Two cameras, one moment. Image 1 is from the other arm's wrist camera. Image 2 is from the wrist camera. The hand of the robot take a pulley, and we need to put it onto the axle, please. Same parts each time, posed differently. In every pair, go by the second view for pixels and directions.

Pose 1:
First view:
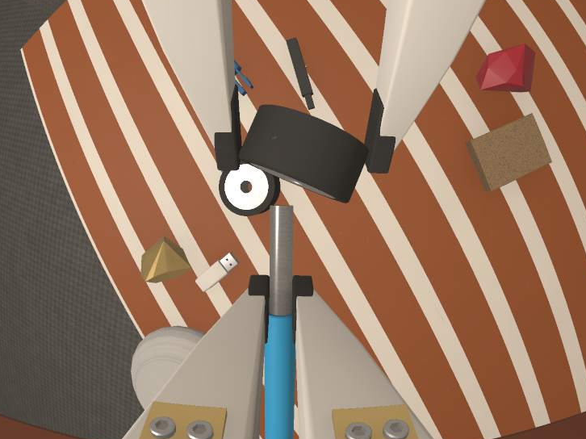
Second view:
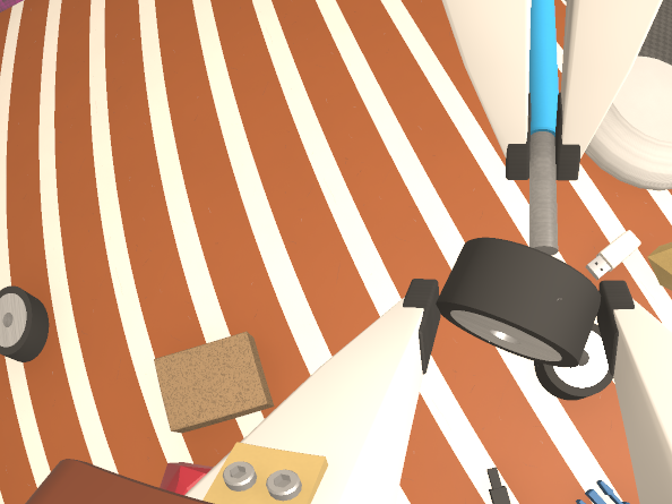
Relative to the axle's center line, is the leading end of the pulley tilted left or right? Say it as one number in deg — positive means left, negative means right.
-22
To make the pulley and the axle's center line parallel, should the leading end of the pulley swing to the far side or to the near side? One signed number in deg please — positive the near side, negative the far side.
1
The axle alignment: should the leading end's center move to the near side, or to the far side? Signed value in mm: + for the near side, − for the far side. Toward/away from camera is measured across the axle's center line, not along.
-4.4
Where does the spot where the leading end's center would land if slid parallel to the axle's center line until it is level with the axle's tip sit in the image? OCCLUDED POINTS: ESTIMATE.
[531, 246]

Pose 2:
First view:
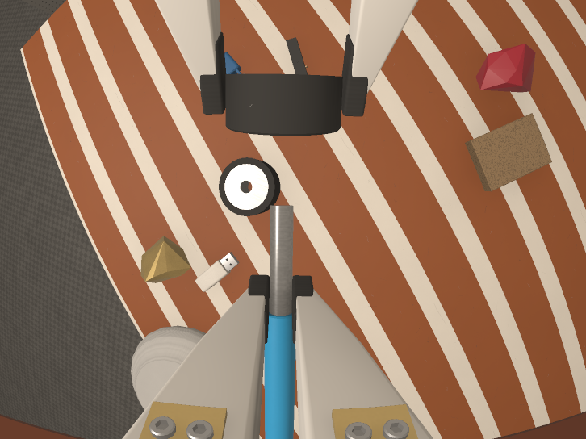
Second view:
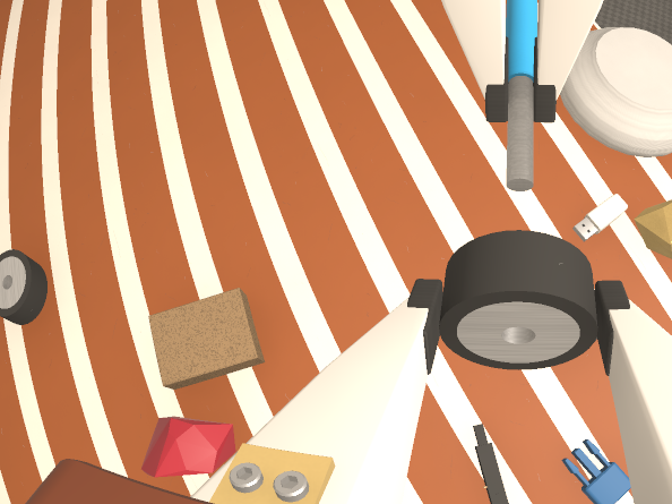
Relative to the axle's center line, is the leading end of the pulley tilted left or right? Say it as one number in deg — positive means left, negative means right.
0
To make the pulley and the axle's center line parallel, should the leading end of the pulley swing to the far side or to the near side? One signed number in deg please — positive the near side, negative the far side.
19
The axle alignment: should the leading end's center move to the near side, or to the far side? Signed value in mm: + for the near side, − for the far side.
1.4
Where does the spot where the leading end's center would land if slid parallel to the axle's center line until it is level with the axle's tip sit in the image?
[519, 187]

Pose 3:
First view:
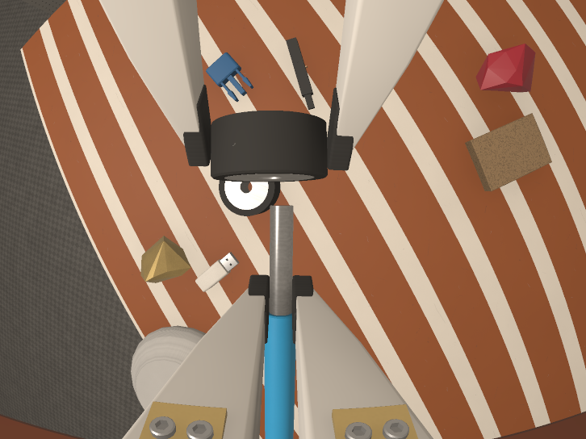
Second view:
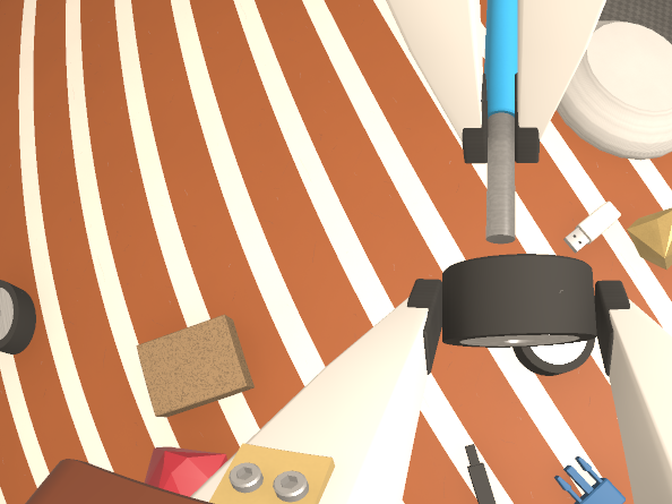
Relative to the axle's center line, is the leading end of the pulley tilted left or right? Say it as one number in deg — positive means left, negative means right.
1
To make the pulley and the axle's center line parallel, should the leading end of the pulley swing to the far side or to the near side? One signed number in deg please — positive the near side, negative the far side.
-2
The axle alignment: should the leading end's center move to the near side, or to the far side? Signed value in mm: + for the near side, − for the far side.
-0.4
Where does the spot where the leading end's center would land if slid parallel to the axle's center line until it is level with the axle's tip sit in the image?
[517, 238]

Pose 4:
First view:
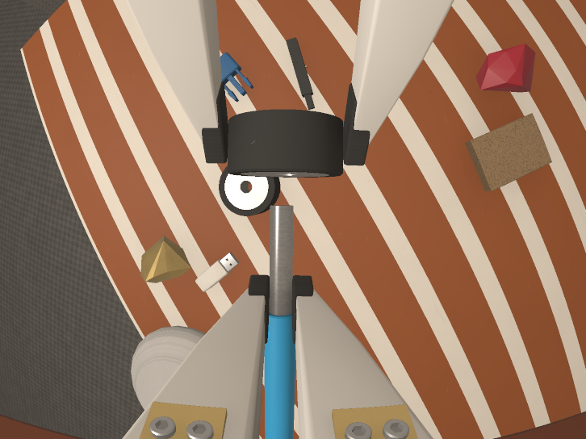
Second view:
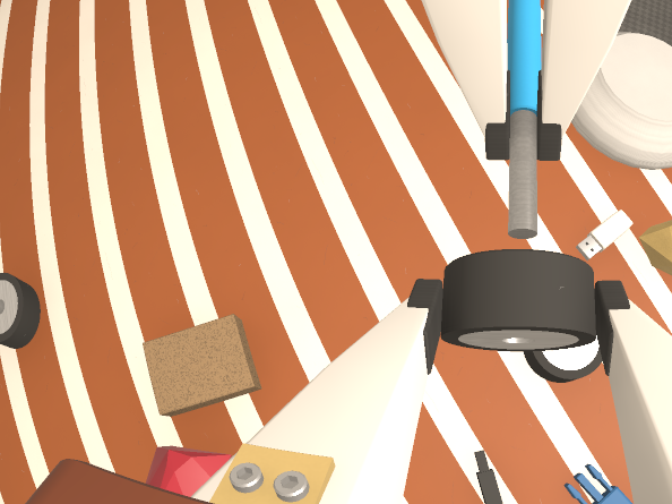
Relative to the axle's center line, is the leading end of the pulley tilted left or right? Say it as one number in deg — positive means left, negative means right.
0
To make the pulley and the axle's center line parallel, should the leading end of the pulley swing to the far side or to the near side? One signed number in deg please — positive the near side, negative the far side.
0
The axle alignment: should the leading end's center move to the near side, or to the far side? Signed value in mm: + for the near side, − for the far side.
1.3
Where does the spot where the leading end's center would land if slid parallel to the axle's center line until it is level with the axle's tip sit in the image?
[519, 235]
